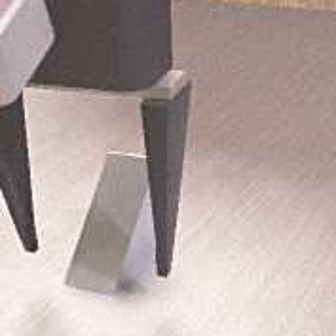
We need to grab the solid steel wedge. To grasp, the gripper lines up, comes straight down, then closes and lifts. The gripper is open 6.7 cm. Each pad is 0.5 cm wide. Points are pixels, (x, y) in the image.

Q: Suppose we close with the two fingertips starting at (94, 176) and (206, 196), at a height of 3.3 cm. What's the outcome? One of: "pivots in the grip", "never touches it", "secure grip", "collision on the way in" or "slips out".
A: secure grip
